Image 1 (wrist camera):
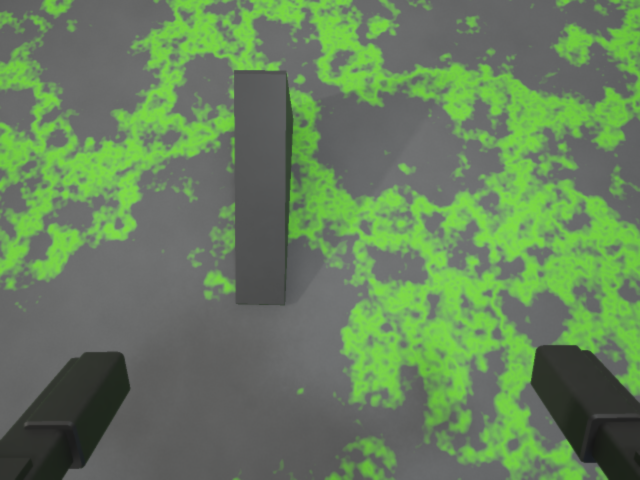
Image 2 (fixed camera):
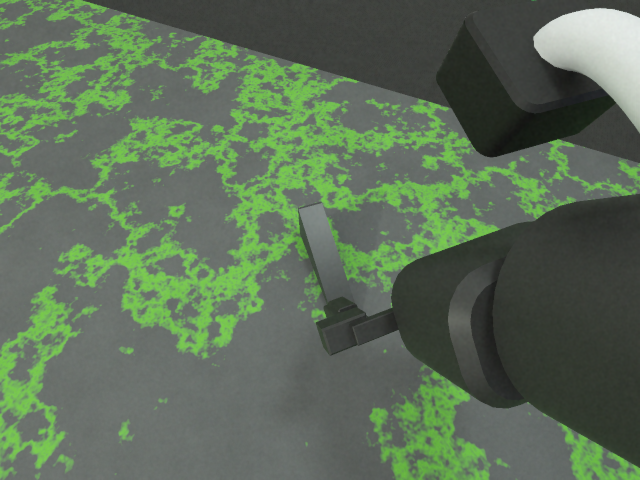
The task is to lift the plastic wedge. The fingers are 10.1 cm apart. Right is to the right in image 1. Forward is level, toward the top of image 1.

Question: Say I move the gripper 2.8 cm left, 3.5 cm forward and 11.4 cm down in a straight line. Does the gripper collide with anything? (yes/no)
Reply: yes
